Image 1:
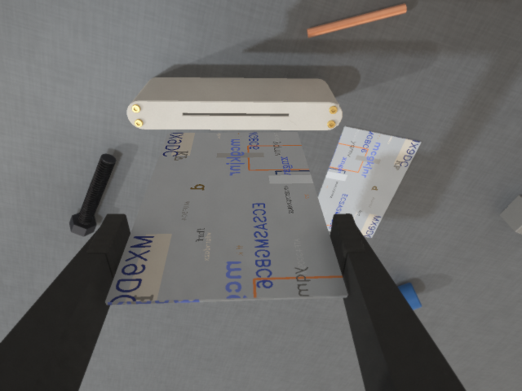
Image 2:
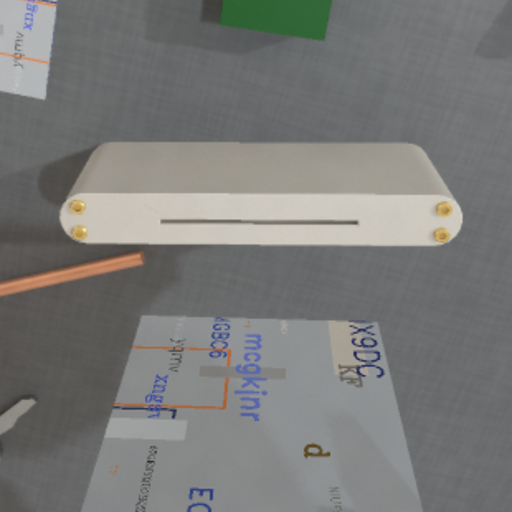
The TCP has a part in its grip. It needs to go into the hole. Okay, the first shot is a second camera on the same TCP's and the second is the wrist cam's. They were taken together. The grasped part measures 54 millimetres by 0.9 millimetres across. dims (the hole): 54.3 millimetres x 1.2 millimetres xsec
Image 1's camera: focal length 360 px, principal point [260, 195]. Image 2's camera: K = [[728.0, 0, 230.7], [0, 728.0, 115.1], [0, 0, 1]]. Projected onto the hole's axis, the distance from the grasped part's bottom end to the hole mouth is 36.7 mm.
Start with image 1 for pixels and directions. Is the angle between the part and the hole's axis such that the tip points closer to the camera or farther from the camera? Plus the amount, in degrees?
Closer, 0.7°
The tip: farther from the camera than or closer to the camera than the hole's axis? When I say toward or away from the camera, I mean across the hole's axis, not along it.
Closer
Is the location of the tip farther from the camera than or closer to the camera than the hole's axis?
Closer
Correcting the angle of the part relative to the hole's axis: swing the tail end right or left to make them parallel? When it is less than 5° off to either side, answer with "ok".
ok
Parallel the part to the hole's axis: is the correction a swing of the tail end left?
Yes
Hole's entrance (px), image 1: [236, 114]
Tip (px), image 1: [233, 133]
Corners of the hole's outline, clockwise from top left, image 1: [184, 113], [286, 113], [286, 116], [185, 115]
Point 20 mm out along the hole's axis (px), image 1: [234, 130]
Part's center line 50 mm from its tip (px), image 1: [231, 204]
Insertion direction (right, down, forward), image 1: [-0.02, -0.56, 0.83]
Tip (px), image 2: [258, 319]
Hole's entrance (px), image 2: [258, 222]
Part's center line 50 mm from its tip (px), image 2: [252, 491]
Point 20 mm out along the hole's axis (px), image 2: [259, 259]
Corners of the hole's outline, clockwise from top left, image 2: [163, 220], [353, 221], [353, 225], [163, 224]
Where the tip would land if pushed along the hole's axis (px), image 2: [257, 243]
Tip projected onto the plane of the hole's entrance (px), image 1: [236, 102]
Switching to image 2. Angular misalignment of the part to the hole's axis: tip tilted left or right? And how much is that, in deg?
Right, 1.8°
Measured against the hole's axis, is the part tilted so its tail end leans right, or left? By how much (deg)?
Left, 1.8°
